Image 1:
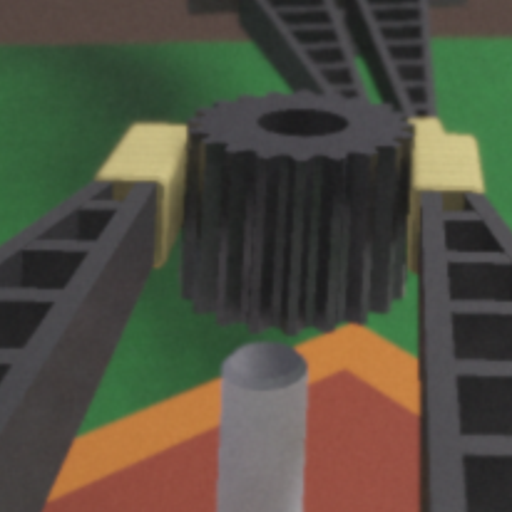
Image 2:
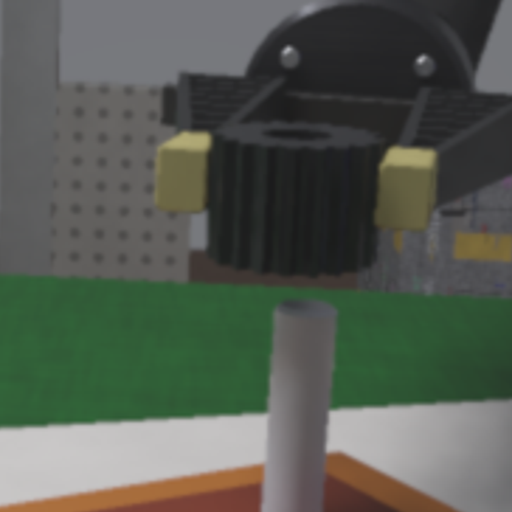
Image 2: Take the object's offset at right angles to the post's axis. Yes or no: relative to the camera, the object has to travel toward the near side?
No
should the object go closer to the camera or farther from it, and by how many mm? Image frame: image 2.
farther from the camera, 3 mm
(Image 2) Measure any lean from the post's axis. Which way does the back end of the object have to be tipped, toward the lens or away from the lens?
Away from the lens
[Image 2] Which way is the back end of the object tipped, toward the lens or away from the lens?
Toward the lens
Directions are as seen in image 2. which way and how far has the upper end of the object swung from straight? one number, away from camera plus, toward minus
-2°
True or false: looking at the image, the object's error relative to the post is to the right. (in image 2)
False
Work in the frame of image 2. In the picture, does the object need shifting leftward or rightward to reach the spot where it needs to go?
It needs shifting rightward.
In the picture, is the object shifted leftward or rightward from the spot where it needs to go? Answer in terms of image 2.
It's shifted leftward.
